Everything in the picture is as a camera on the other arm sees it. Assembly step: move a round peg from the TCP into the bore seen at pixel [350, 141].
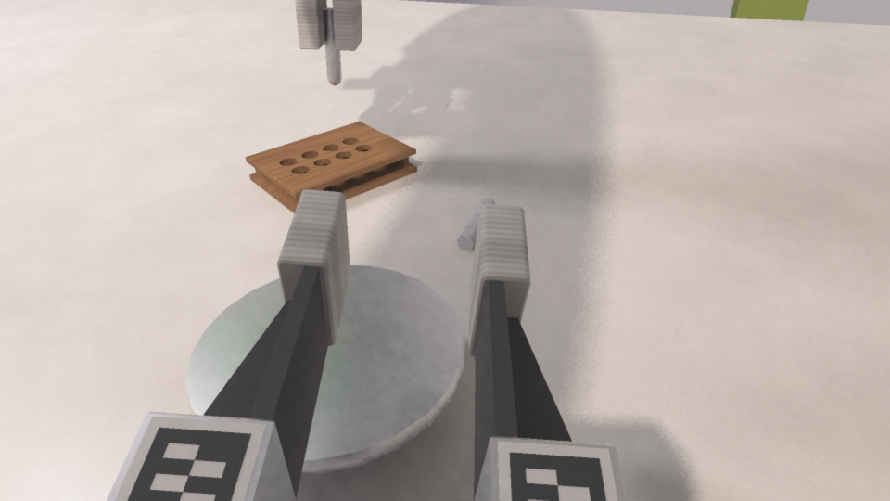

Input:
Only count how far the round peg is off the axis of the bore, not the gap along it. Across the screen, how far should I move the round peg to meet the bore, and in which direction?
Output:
4.0 mm to the right
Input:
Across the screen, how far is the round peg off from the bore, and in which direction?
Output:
4.0 mm to the left
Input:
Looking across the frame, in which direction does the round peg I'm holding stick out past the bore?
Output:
To the left.
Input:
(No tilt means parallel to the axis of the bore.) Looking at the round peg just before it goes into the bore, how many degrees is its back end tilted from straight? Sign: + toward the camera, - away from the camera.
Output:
-3°
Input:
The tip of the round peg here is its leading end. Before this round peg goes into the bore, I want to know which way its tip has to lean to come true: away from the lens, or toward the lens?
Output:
Away from the lens
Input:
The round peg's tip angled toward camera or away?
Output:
toward
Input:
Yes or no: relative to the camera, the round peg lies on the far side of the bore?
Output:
Yes
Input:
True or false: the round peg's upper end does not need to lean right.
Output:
true
